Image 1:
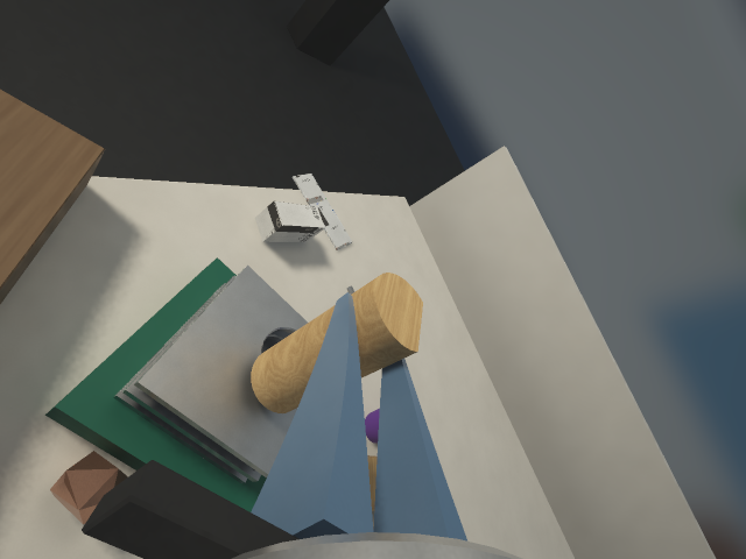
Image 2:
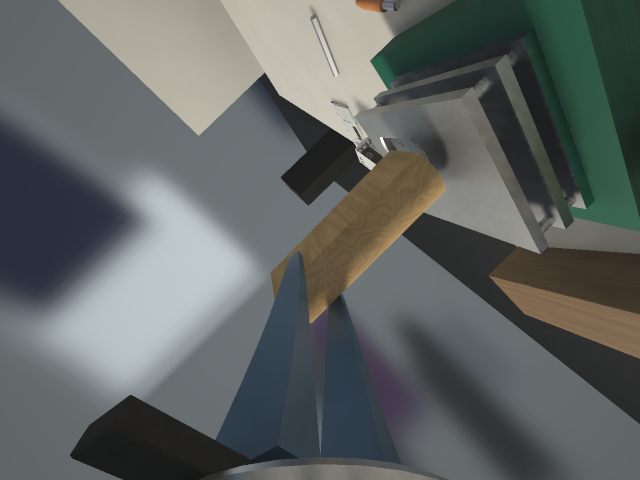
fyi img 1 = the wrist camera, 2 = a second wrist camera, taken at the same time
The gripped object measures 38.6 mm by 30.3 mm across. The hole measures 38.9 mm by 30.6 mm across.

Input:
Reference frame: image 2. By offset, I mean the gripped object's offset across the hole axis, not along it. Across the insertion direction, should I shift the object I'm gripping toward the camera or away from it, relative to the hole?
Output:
I should shift it away from the camera.
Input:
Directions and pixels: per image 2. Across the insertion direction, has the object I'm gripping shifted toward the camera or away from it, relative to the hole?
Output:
It has shifted toward the camera.
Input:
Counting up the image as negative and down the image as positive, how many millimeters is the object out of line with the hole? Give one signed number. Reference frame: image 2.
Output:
+9.4 mm
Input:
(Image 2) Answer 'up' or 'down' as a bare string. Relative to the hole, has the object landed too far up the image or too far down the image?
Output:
down
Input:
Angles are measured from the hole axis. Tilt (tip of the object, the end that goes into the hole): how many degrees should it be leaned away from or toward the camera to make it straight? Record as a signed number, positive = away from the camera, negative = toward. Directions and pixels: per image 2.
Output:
5°
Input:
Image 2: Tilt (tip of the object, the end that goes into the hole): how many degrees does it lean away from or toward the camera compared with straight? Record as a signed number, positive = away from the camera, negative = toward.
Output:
-5°
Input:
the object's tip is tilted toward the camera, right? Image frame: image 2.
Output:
yes
